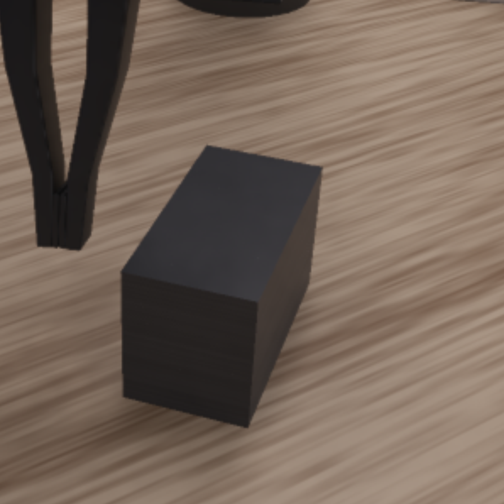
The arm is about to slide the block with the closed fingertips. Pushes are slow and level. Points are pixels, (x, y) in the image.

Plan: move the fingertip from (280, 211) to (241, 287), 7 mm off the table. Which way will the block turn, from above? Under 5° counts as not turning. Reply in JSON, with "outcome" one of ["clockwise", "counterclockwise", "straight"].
{"outcome": "straight"}
